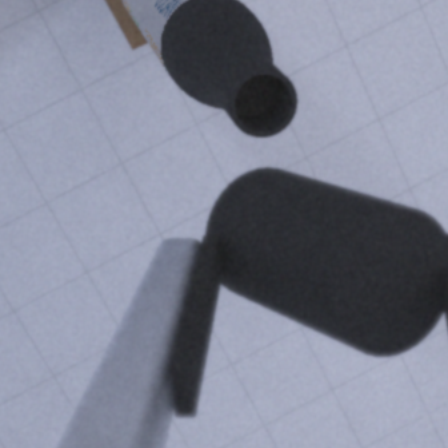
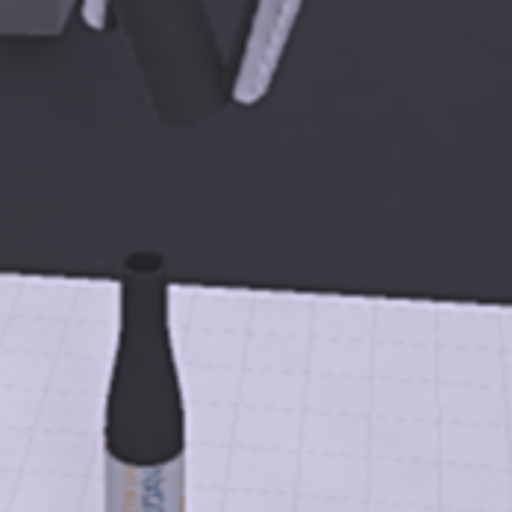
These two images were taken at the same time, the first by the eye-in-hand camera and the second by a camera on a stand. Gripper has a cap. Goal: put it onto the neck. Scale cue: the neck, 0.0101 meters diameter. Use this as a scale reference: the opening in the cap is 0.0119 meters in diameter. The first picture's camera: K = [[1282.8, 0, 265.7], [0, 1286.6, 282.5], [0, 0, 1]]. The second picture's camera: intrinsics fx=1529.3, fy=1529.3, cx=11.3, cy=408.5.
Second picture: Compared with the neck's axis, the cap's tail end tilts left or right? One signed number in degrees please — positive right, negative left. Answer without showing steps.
-20
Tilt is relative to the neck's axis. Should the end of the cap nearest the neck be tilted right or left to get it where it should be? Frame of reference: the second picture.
left
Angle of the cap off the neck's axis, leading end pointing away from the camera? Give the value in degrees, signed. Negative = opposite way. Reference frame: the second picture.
-8
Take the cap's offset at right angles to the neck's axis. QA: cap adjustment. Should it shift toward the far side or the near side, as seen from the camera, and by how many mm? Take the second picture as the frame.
Near side, 3.5 mm
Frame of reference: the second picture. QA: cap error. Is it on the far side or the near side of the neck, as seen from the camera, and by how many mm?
Far side, 3.5 mm
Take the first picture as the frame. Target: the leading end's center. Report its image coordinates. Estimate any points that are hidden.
(261, 232)
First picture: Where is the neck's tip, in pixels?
(263, 103)
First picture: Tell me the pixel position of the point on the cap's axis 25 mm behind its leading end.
(389, 280)
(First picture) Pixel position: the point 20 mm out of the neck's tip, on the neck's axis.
(294, 137)
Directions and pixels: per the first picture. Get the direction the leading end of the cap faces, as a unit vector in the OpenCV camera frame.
[-0.54, -0.23, 0.81]
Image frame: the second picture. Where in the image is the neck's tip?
(144, 262)
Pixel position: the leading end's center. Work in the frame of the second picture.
(196, 109)
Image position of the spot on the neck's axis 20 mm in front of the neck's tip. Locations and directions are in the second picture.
(143, 174)
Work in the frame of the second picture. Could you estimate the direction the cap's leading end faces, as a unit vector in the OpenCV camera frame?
[0.38, 0.83, 0.42]
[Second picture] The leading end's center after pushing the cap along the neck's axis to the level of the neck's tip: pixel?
(194, 253)
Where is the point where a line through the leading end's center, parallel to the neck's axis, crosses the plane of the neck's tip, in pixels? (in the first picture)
(217, 163)
